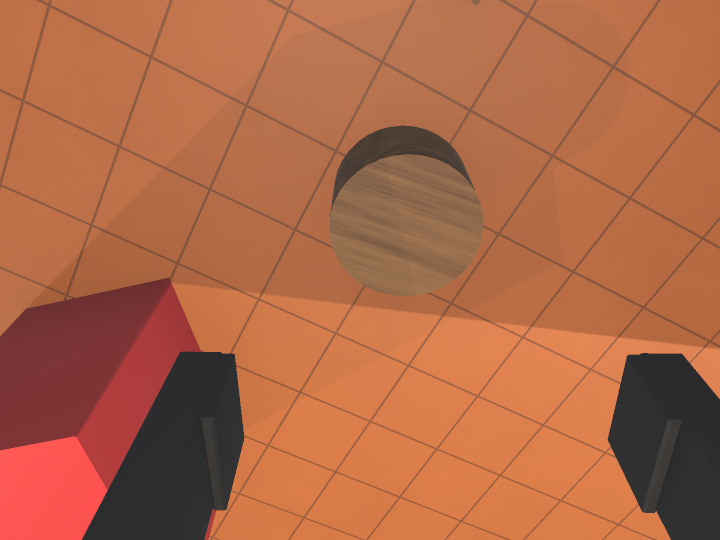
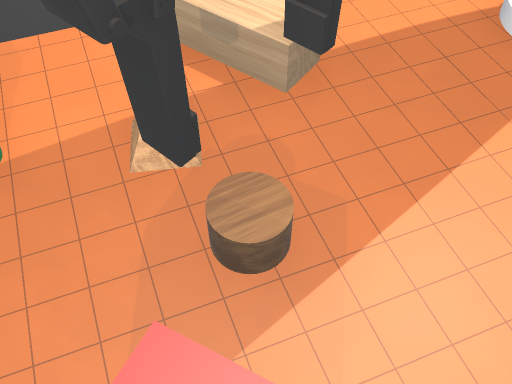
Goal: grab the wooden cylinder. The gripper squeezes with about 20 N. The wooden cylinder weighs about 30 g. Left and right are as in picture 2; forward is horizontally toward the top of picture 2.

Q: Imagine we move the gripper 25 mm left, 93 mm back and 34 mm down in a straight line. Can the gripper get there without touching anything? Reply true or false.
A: false
